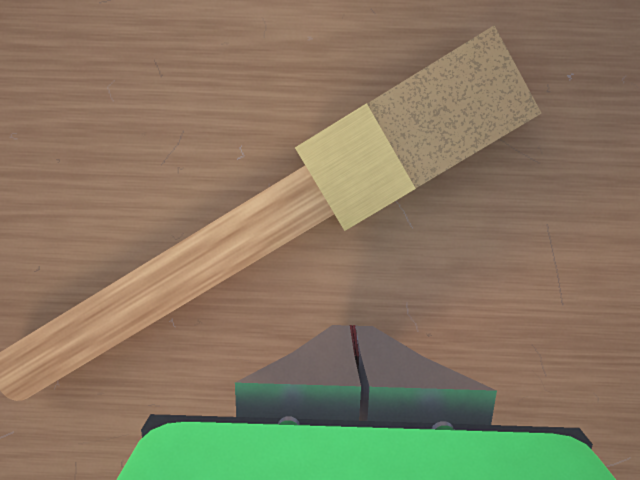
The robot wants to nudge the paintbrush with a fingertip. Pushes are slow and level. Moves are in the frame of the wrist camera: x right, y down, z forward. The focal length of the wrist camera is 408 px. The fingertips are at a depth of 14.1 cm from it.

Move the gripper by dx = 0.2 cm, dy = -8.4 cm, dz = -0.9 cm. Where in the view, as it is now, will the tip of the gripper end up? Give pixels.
(358, 95)

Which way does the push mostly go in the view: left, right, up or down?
up

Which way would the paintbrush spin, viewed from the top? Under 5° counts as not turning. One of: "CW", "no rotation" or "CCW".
CCW
